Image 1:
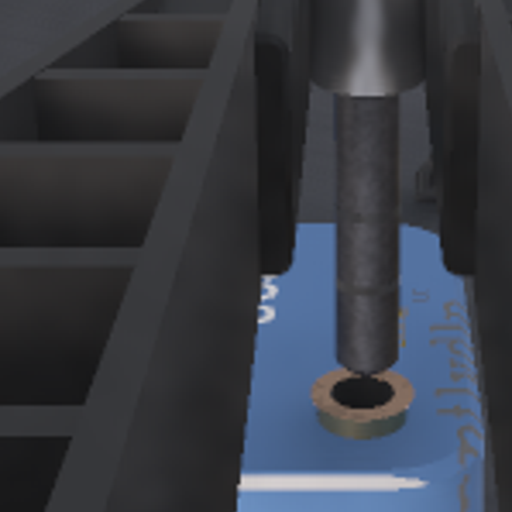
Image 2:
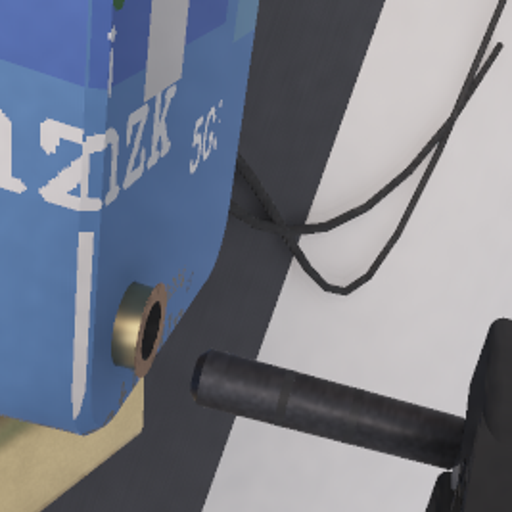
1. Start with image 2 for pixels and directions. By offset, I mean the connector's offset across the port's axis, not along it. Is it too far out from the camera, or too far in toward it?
Too far in toward the camera, 5 mm.
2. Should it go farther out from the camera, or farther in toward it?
Farther out from the camera, 5 mm.
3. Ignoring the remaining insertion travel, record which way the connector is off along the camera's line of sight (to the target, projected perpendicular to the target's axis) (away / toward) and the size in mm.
Toward, 5 mm
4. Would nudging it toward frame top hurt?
No
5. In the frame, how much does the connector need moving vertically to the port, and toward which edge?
3 mm, toward the top edge
